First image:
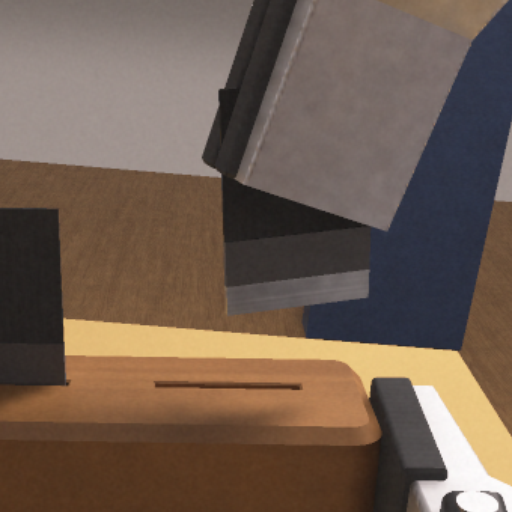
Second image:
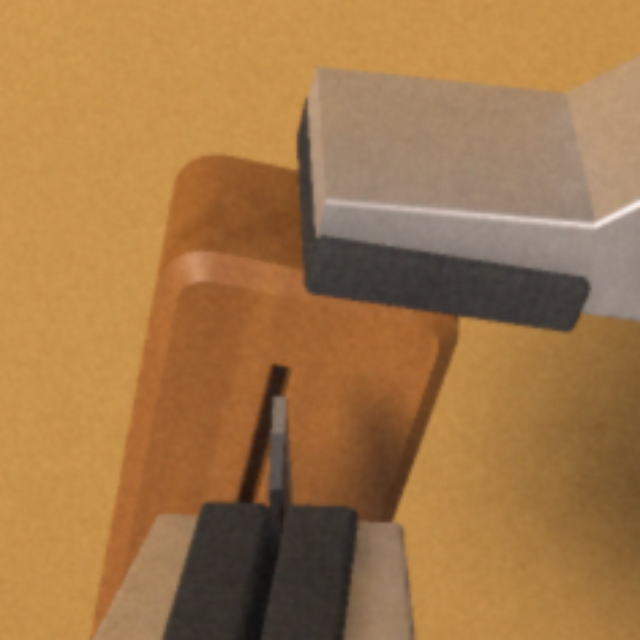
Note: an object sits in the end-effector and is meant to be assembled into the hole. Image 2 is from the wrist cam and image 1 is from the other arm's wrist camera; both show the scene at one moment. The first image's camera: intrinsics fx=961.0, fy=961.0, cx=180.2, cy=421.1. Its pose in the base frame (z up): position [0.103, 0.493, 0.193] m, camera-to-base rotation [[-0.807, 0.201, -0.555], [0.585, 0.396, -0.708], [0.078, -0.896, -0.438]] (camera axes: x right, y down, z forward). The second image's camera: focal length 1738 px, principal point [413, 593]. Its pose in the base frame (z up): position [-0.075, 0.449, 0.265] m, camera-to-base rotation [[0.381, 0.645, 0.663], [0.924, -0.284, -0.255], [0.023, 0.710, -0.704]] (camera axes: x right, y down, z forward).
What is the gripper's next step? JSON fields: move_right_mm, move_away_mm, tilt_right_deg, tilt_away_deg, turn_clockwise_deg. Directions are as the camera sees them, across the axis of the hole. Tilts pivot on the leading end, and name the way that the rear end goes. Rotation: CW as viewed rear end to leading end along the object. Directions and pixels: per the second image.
{"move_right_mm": -2.4, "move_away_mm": 8.9, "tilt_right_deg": -1, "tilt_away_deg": -4, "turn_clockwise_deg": 14}
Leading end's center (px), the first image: [297, 305]
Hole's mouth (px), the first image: [227, 385]
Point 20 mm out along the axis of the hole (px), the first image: [232, 247]
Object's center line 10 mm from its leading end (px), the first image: [297, 233]
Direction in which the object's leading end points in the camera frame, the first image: [0.05, 0.89, 0.45]
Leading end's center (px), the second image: [285, 477]
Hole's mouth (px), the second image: [261, 448]
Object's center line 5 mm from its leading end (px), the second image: [283, 522]
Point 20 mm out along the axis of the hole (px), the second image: [248, 607]
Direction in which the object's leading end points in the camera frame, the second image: [0.00, -0.80, 0.61]
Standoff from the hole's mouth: 12.5 mm
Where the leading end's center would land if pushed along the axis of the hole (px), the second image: [292, 380]
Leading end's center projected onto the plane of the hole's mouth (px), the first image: [292, 389]
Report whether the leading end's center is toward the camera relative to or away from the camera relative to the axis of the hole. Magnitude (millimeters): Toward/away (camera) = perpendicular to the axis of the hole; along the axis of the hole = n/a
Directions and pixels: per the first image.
0.4 mm toward
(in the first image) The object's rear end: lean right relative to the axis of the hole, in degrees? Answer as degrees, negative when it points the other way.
-4
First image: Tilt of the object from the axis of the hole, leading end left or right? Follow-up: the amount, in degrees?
4 deg right
